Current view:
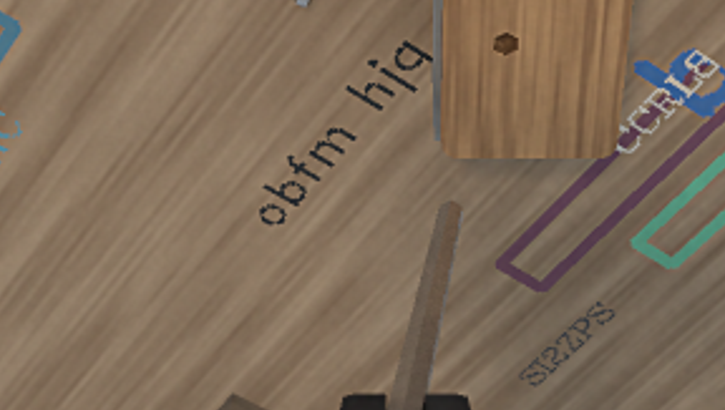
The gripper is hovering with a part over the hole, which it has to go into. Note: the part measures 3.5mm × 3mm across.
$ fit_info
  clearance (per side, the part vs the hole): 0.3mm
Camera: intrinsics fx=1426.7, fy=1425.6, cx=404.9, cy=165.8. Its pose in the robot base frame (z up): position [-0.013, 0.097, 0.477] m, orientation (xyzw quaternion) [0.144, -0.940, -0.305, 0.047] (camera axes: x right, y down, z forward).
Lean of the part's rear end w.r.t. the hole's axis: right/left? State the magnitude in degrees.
3° left

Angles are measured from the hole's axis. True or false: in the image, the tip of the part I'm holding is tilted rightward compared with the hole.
True

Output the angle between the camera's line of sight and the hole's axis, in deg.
31

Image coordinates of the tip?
x=450, y=212

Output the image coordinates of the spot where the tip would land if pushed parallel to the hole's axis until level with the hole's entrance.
x=443, y=46

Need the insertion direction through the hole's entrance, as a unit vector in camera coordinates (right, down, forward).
[0.00, -0.59, 0.81]

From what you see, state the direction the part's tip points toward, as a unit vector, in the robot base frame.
[-0.20, 0.34, -0.92]

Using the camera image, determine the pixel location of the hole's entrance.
x=505, y=44

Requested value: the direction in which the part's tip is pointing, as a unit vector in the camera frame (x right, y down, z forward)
[0.09, -0.23, 0.97]

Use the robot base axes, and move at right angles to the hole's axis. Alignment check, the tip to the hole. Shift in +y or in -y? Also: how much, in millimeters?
3 mm -y

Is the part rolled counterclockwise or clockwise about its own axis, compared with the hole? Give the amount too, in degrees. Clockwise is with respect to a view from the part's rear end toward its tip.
Hard to tell from this view: somewhere between 14° clockwise and 18° counterclockwise. I'd look again from closer, or from another side.

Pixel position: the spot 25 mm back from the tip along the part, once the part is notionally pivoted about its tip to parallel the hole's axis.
x=456, y=340

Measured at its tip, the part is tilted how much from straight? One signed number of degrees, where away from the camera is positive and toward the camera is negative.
+23°

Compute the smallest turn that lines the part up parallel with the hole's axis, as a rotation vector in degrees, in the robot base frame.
[-20, -12, 0]
